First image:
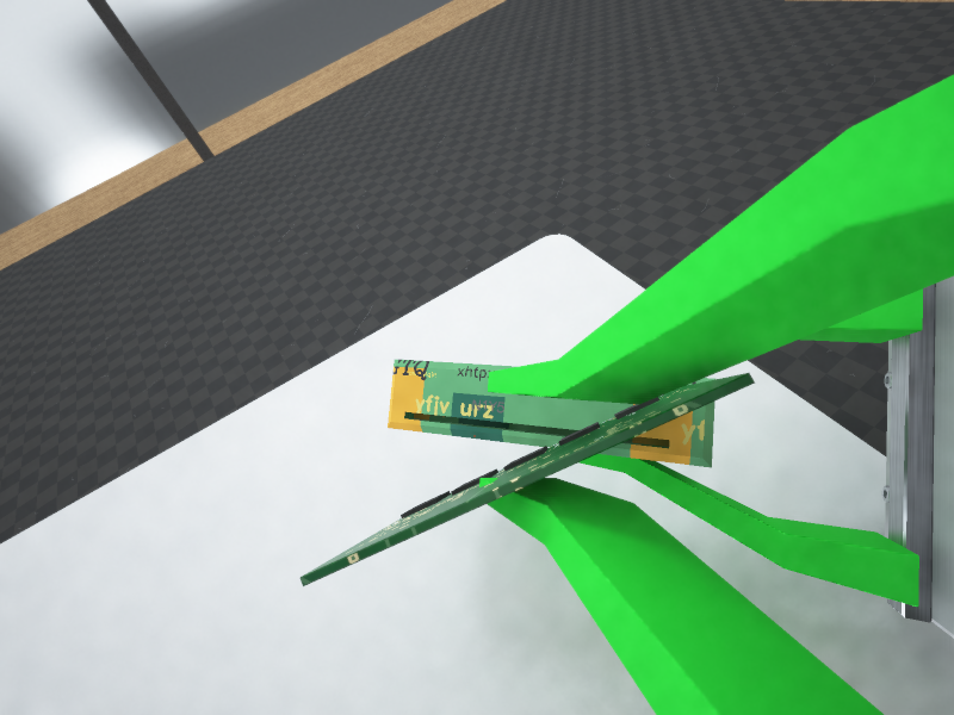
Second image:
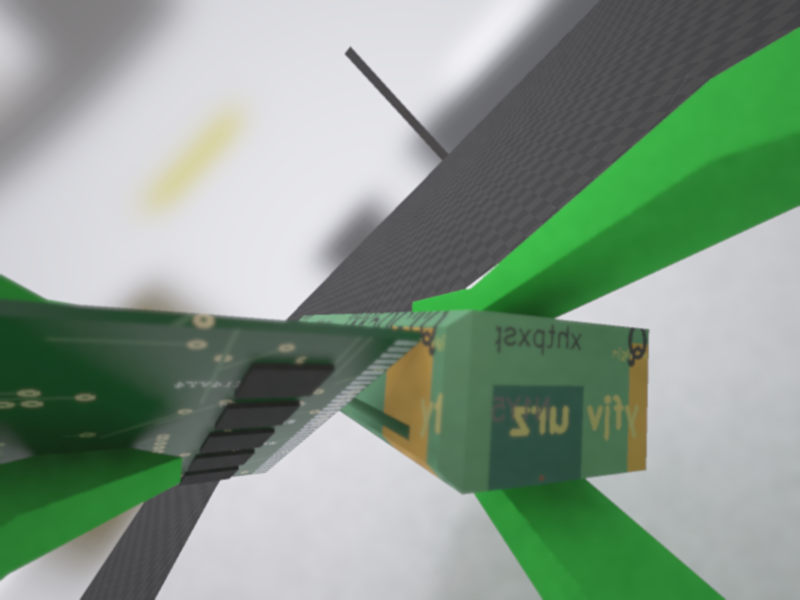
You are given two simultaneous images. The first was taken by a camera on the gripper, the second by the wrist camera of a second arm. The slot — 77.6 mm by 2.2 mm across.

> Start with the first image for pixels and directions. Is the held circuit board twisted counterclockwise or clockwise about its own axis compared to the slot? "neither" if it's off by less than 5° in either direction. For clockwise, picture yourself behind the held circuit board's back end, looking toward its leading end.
counterclockwise

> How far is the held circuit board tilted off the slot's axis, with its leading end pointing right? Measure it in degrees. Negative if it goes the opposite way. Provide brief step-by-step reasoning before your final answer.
Leading end at [545, 452]
50 mm back along its center line: [515, 480]
If it were straight, that would be at [478, 475]
The difference has a component of 35.8 px right
At about 5.52 px/mm, that's 35.8 / 5.52 = 6.5 mm
Its back end leans asin(6.5 / 50) = 7° that way, so its leading end points left
Answer: -7

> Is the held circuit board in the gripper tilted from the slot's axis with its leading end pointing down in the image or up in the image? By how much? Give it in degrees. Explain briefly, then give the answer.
Leading end at [545, 452]
50 mm back along its center line: [515, 480]
If it were straight, that would be at [478, 475]
The difference has a component of 4.2 px down in the image
At about 5.94 px/mm, that's 4.2 / 5.94 = 0.7 mm
Its back end leans asin(0.7 / 50) = 1° that way, so its leading end points up in the image
Answer: 1° up

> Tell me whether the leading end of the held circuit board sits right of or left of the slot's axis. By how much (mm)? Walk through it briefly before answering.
Leading end at [545, 452], slot at [523, 428]
Gap along the axis ≈ 4.5 mm
Pushed straight in, it lands at [548, 451]
Its miss has a component of 25.4 px right
Scale that way ≈ 3.46 px/mm
Offset = 25.4 / 3.46 = 7.3 mm
Answer: 7.3 mm right

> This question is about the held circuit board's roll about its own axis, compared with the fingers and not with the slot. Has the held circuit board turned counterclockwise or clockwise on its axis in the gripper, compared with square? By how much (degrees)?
31° counterclockwise

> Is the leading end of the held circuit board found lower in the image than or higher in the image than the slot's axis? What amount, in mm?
6.2 mm lower

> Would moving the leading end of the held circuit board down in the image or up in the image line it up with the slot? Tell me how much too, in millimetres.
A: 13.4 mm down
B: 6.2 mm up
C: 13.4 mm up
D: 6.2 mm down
B
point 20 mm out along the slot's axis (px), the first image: [501, 430]
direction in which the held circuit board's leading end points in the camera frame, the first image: [0.24, 0.09, 0.97]
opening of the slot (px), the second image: [331, 390]
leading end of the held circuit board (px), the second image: [319, 423]
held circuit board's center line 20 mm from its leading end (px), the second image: [214, 430]
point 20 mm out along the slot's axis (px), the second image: [238, 390]
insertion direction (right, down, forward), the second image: [0.90, 0.10, 0.43]
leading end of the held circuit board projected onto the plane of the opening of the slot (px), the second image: [340, 422]
